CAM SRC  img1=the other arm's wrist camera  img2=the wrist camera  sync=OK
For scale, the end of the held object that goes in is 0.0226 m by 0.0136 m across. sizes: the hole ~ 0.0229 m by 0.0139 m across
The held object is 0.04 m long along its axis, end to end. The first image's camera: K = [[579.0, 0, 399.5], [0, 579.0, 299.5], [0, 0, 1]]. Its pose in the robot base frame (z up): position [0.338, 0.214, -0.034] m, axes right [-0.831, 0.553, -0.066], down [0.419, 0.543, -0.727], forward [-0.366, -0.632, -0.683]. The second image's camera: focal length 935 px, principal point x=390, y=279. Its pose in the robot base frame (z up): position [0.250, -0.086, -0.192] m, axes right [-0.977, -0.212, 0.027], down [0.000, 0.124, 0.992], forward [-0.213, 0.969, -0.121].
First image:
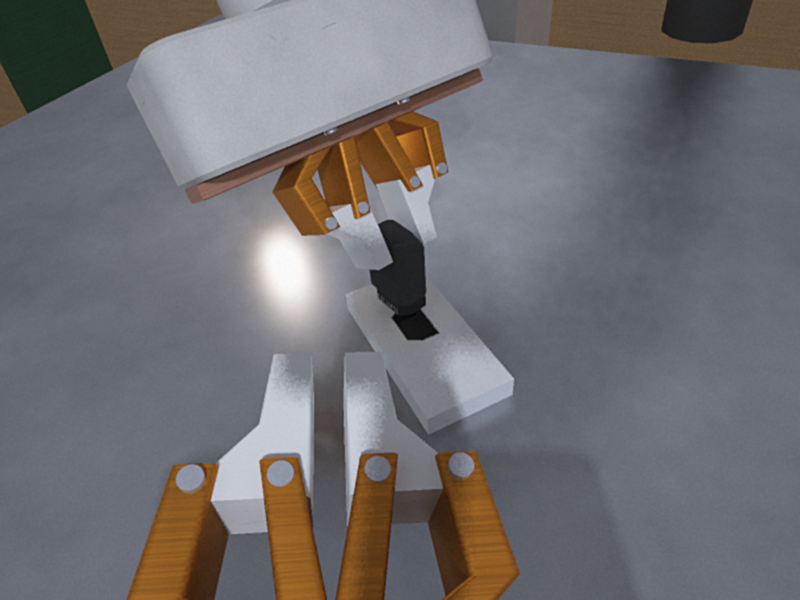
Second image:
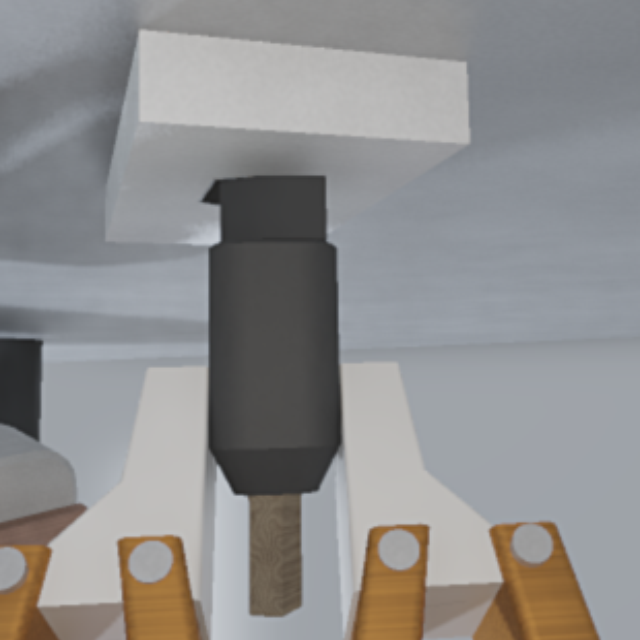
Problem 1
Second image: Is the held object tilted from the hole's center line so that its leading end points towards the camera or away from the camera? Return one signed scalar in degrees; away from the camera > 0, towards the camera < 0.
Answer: 0

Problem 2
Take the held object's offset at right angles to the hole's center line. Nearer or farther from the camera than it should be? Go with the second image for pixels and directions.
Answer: nearer

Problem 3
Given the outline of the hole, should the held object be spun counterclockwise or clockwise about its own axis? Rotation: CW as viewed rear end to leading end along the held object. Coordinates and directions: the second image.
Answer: clockwise
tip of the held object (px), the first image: x=399, y=300
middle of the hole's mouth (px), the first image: x=413, y=322
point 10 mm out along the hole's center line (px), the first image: x=412, y=307
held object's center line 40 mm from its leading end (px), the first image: x=393, y=231
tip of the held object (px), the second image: x=272, y=193
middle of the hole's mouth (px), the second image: x=253, y=193
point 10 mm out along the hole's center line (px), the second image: x=254, y=258
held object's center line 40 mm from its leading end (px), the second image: x=276, y=487
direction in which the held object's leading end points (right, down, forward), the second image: [-0.03, -0.99, 0.12]
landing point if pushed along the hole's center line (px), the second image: x=272, y=172
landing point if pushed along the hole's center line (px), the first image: x=399, y=304
